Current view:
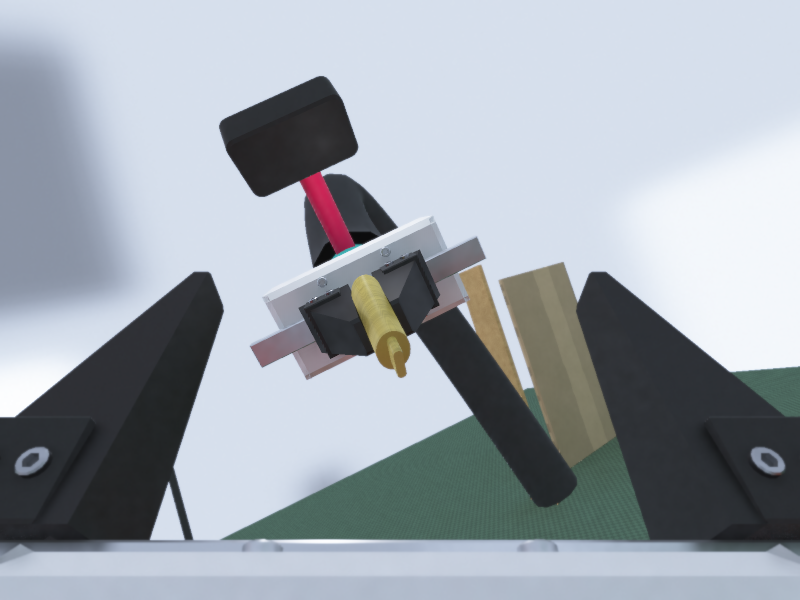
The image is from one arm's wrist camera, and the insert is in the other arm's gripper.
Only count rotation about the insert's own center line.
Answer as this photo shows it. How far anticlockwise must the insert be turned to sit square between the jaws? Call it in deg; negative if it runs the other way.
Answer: +10.7
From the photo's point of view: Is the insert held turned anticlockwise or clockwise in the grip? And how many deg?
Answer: 10.7° clockwise
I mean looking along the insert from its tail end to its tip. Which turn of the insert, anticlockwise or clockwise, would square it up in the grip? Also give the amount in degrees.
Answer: 10.7° clockwise
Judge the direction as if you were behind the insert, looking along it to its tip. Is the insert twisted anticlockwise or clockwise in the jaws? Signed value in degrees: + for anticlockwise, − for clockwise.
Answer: +10.7
